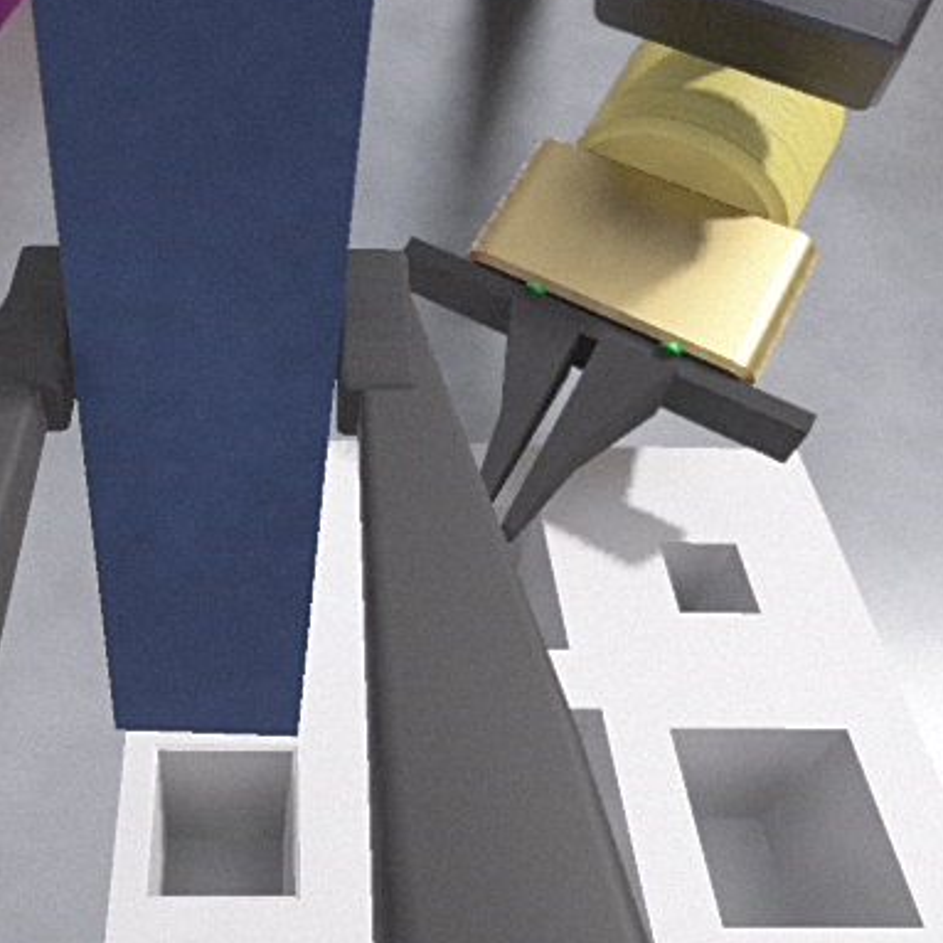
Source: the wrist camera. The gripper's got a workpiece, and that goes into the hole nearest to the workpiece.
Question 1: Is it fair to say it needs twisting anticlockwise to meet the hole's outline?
Yes
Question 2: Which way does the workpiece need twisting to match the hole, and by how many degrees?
Counterclockwise, 2°
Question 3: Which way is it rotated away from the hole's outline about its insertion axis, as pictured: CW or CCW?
CW
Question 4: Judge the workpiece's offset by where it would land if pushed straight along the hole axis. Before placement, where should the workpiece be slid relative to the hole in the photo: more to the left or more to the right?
It should be slid more to the right.
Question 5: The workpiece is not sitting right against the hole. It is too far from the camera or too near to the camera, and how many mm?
Too far from the camera, by 3.0 mm.
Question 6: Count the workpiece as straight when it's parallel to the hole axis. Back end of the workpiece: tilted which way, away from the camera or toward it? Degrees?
Away from the camera, 5°
